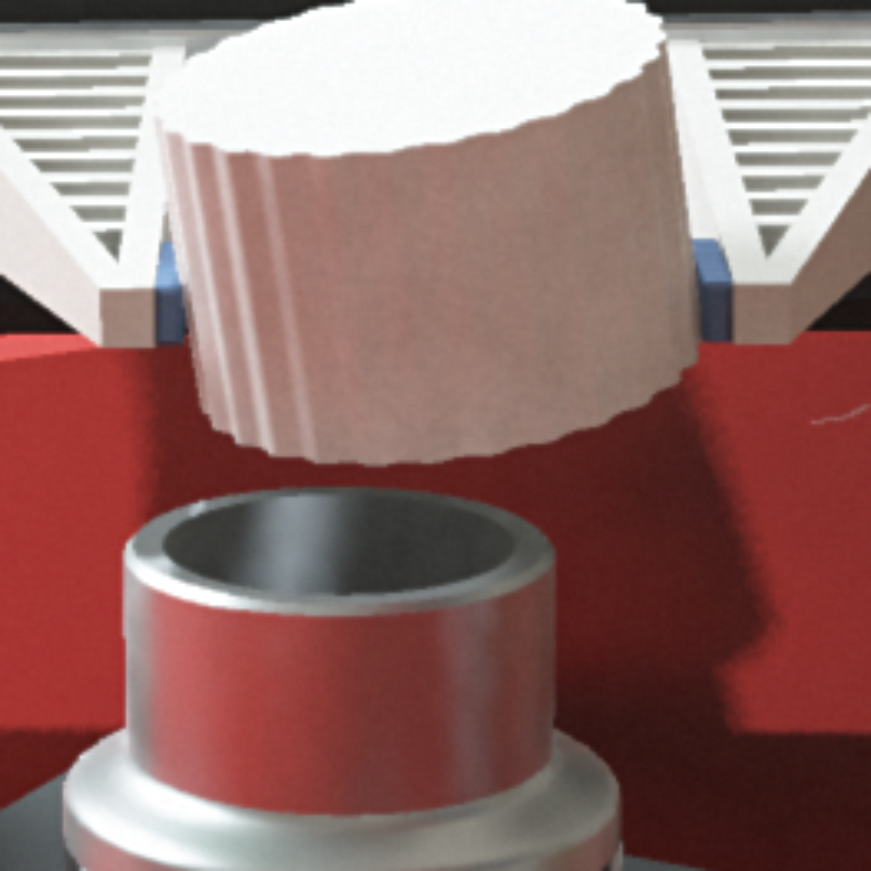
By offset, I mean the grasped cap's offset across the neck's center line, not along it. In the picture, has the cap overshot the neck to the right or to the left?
It has overshot to the right.
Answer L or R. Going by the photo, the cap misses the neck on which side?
R
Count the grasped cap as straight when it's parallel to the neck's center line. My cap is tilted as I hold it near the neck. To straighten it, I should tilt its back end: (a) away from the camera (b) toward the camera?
a
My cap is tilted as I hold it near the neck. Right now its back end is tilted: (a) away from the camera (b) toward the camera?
b
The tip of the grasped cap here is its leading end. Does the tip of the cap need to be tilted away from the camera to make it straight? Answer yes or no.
no
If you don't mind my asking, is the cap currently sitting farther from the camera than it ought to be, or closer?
farther
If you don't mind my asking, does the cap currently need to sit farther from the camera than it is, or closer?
closer
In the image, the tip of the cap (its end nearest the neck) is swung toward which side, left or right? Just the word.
right
